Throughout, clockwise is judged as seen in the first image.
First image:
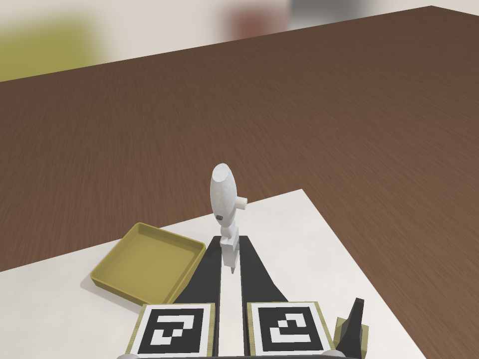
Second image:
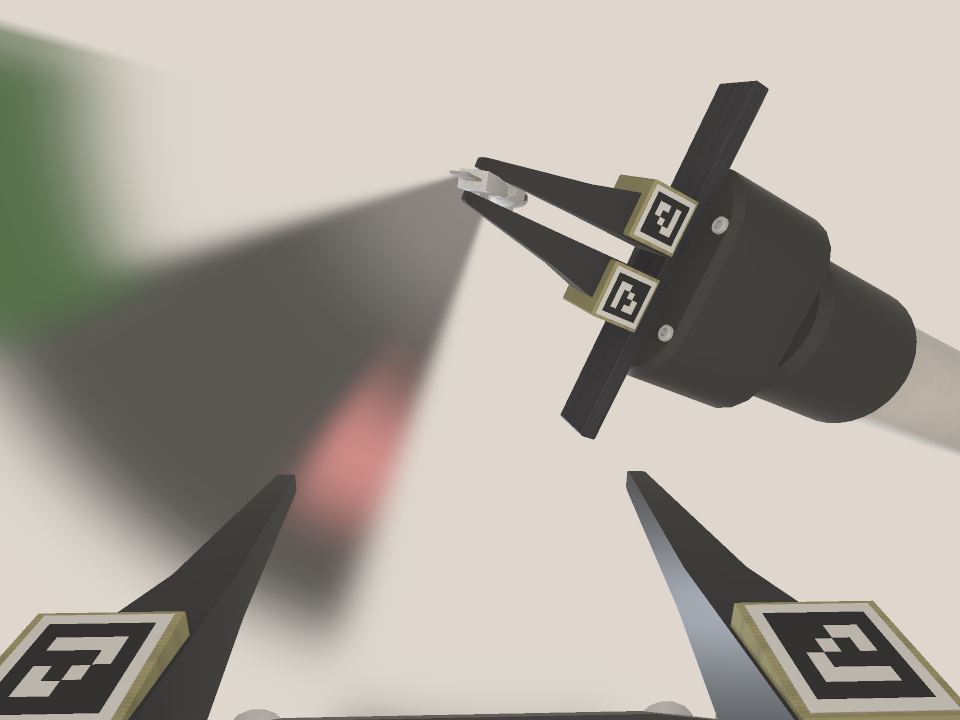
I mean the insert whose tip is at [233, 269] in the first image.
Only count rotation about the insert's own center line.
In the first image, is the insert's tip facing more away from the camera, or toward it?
away
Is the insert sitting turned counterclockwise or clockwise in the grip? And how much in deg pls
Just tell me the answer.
clockwise, 16 deg
